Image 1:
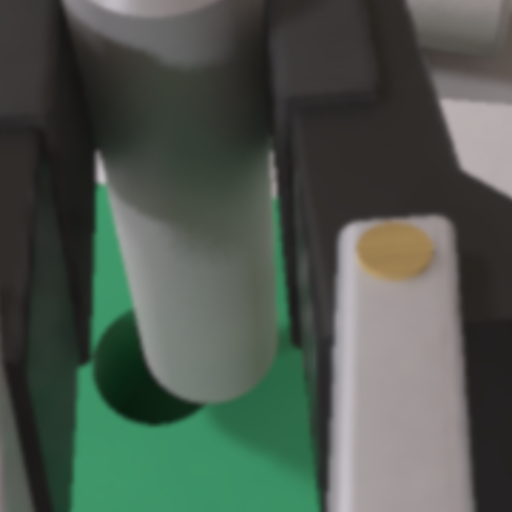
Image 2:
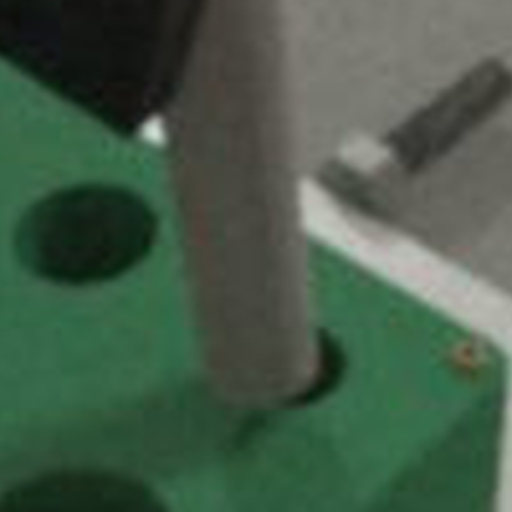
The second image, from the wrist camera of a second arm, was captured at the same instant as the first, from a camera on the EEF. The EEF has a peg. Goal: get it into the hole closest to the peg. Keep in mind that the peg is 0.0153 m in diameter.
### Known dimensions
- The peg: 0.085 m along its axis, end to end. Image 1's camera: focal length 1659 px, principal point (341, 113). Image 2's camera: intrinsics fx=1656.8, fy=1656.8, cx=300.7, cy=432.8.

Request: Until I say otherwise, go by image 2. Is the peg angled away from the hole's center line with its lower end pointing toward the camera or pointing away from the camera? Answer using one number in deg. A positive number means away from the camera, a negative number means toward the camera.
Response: -1
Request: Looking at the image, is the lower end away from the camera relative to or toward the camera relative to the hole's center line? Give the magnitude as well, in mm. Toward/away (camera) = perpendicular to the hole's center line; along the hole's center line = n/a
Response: Toward, 5 mm
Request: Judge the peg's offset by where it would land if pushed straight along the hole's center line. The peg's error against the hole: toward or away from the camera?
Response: Toward
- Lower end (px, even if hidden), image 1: (211, 344)
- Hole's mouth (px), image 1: (158, 363)
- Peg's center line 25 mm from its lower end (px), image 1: (200, 256)
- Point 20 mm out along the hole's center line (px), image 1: (143, 291)
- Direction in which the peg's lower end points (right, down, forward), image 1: [-0.02, 0.48, 0.88]
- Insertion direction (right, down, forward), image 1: [-0.02, 0.51, 0.86]
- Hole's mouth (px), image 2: (289, 364)
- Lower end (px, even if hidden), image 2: (261, 372)
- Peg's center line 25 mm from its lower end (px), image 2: (241, 231)
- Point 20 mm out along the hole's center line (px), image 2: (282, 258)
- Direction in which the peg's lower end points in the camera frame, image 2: [0.07, 0.65, 0.76]
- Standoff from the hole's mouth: 5 mm
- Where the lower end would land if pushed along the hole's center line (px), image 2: (263, 395)
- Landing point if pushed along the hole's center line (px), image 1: (213, 359)
